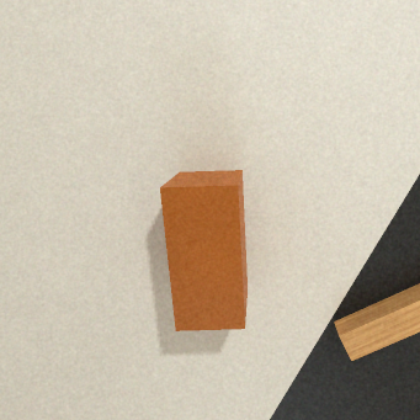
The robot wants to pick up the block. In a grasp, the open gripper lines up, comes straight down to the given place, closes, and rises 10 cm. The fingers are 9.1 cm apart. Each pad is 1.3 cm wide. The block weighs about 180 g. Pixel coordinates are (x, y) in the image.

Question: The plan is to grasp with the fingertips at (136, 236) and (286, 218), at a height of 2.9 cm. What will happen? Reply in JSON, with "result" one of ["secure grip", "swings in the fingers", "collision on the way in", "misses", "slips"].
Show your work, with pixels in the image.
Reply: Way in: clear.
The fingers overlap it by 3.2 cm from their tips.
Width at the pads: 4.1 cm
Once gripped, the pads press on it about 5° from head-on.
Weight: about 180 g
Center of mass: (210, 246), 1.1 cm horizontally from the middle of where it's gripped
The pads can hold that.
Answer: {"result": "secure grip"}
